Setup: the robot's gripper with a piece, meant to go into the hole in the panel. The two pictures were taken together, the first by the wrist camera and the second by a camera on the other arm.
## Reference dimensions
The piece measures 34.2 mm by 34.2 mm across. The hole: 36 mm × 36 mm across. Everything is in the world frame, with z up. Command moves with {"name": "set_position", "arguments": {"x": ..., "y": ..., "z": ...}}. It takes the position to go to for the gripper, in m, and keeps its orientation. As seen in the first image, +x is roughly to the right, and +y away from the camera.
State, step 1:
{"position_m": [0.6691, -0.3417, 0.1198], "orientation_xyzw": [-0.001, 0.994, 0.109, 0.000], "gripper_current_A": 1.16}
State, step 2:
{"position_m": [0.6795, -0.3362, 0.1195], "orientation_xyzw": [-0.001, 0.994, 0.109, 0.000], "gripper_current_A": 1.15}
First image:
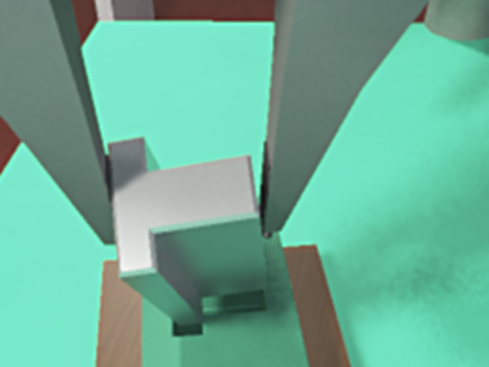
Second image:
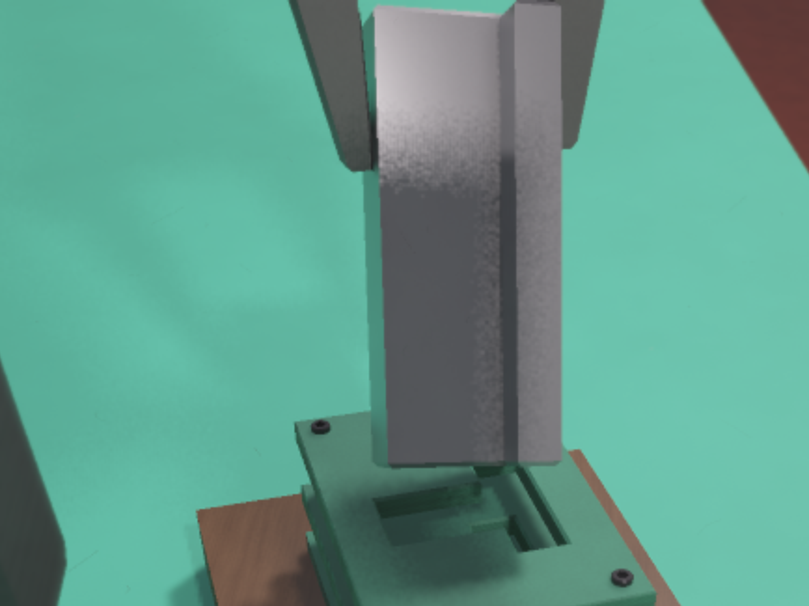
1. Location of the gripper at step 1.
[0.6691, -0.3417, 0.1198]

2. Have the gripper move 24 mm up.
{"name": "set_position", "arguments": {"x": 0.6795, "y": -0.3362, "z": 0.1435}}

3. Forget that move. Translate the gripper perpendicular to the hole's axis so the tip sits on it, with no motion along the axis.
{"name": "set_position", "arguments": {"x": 0.6784, "y": -0.3363, "z": 0.1195}}
